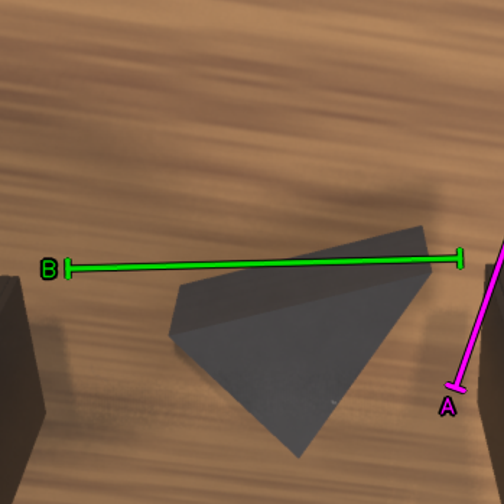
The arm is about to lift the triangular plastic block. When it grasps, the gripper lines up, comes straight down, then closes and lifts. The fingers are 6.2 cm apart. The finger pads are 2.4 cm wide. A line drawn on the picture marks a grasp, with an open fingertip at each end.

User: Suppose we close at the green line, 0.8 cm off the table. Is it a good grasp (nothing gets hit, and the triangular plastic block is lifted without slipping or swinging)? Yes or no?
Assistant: Yes
